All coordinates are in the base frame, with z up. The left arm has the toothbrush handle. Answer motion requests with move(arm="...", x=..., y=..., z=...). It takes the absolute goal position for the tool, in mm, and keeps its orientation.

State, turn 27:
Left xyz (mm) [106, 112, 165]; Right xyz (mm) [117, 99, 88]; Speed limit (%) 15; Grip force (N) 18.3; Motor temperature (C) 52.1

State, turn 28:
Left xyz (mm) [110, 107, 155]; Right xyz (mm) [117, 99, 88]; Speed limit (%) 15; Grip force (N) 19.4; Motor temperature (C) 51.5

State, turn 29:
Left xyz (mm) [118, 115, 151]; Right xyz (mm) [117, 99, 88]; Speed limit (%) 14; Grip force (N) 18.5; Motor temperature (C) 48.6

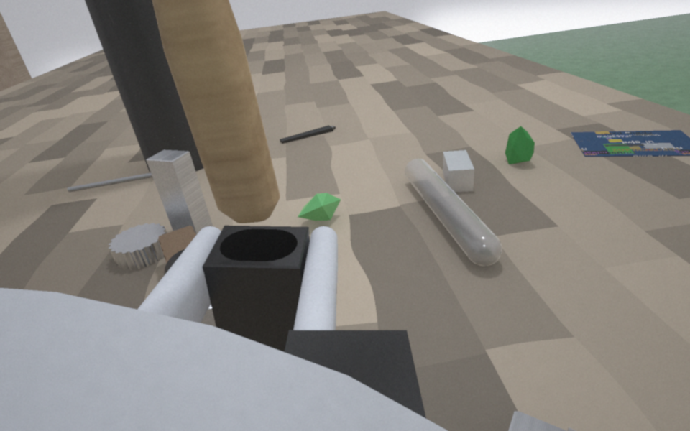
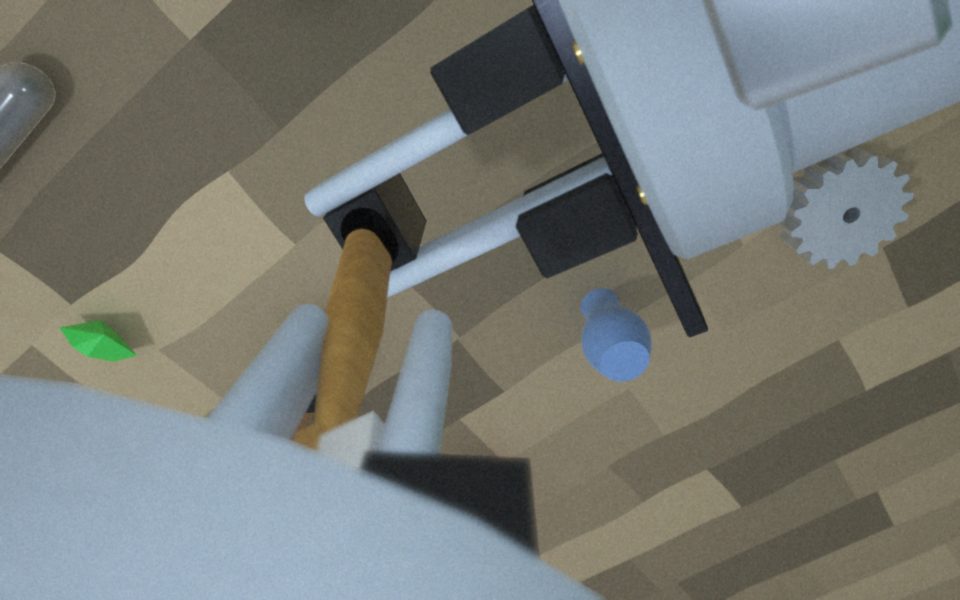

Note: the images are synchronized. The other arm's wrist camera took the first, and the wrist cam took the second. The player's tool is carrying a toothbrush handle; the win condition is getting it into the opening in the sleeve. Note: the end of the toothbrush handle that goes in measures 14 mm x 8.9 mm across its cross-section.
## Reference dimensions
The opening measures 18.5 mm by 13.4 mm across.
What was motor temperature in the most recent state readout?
48.6 C
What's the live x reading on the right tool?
117
